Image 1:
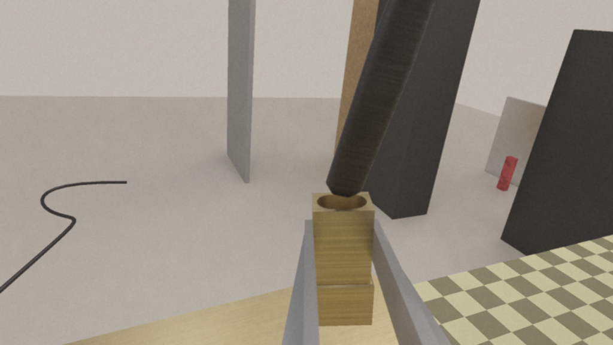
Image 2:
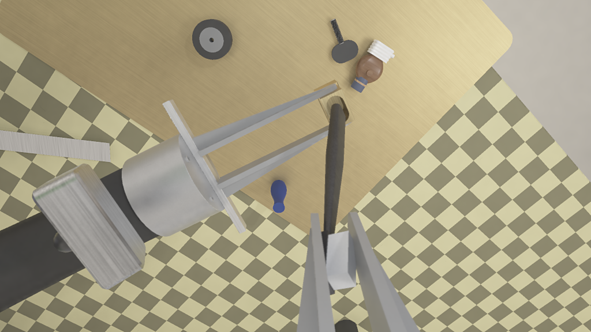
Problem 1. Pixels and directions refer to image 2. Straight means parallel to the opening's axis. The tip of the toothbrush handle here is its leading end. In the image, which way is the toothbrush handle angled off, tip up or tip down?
Tip up
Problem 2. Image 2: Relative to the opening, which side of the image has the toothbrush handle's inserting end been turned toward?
Right
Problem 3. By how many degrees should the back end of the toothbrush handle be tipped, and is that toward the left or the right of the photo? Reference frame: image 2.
7°, toward the right.
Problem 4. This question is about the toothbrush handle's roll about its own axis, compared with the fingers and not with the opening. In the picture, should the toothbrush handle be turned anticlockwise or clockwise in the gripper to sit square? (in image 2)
clockwise
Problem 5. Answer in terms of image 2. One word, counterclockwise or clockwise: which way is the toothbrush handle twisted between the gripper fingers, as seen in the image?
counterclockwise
